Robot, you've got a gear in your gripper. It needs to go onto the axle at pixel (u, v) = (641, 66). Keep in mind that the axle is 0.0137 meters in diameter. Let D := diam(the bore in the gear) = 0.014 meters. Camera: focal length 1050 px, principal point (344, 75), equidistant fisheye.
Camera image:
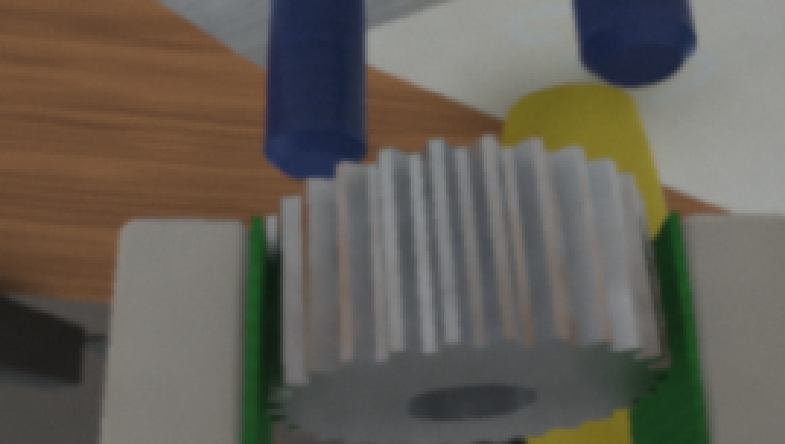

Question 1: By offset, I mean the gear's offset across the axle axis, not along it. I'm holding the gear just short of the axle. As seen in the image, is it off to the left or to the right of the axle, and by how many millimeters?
To the left, 22 mm

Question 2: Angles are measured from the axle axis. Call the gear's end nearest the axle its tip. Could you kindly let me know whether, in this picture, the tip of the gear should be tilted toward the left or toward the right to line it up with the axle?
The tip should be tilted toward the right.

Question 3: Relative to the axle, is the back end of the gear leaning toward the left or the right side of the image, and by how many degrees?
Toward the right side, 3 degrees

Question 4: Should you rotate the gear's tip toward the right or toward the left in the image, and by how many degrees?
Toward the right, 3°

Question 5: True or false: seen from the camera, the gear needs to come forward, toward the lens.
True

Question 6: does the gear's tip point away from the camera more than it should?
yes

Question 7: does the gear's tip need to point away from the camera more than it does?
no
